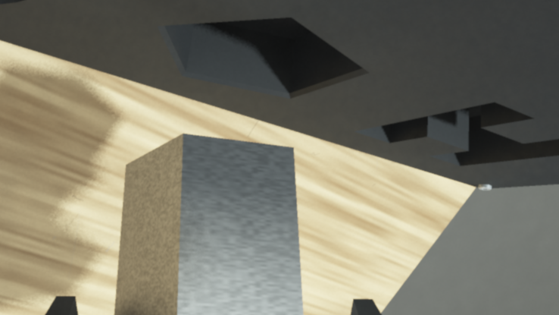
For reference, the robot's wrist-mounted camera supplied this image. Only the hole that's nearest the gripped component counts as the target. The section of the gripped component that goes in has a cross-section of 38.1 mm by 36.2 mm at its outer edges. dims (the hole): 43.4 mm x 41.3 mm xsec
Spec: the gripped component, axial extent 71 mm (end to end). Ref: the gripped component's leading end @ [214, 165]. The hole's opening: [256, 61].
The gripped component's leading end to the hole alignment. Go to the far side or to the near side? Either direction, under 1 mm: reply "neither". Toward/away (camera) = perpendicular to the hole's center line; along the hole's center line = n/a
near side
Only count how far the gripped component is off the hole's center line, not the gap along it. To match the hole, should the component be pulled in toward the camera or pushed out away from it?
Pulled in
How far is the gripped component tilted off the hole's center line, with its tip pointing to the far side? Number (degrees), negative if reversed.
8
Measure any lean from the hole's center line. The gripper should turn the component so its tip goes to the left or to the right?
So the tip goes to the right.
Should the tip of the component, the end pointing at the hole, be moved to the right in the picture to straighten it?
Yes
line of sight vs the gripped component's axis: 71°
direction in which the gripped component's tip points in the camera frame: [0.01, -0.90, 0.43]
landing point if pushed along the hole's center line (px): [229, 73]
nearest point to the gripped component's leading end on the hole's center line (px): [242, 160]
